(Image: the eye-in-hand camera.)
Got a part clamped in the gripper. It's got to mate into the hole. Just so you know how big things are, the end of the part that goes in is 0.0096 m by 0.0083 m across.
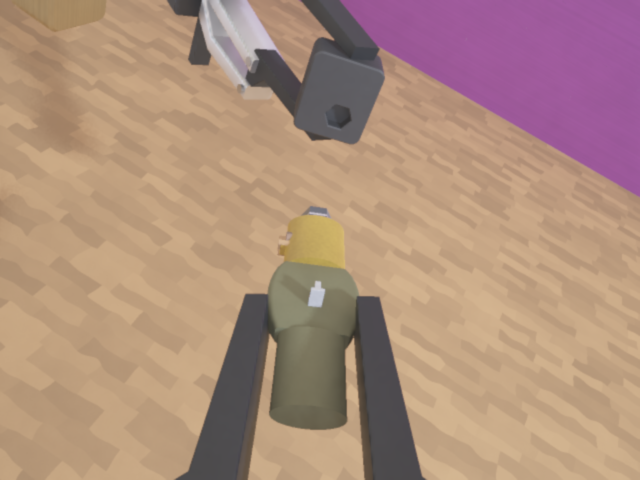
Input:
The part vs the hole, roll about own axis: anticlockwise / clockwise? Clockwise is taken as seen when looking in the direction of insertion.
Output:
anticlockwise
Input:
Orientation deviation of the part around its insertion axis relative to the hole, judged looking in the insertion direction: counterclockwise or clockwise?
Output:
counterclockwise
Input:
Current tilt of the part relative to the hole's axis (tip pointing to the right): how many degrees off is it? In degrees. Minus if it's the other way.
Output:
0
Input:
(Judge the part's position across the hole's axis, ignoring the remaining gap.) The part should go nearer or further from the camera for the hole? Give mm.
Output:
Further, 2 mm.
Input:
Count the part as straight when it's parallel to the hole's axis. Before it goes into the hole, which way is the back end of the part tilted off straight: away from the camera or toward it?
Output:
The back end is tilted 2° toward the camera.
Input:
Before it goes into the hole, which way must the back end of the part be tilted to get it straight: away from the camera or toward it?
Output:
The back end must be tilted 2° away from the camera.
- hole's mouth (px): (338, 117)
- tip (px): (316, 218)
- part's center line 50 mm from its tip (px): (310, 356)
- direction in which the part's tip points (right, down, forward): [0.02, -0.61, 0.79]
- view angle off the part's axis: 35 deg
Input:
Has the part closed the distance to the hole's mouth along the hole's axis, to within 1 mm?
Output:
no
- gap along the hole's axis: 68 mm
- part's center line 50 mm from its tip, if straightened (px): (311, 362)
